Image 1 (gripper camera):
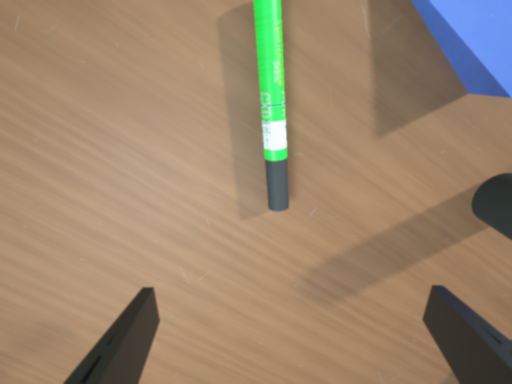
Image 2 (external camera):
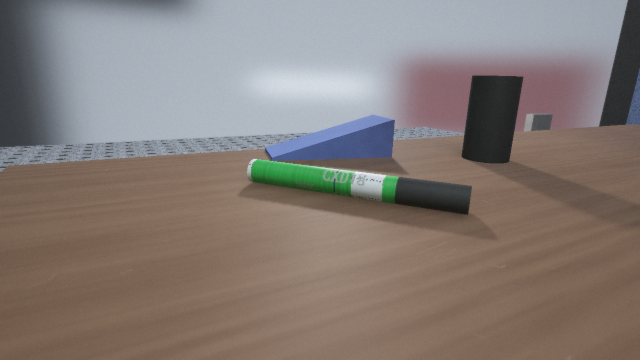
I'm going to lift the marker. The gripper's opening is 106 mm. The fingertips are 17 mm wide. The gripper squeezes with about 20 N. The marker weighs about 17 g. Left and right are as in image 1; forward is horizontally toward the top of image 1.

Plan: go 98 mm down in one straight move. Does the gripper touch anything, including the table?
No
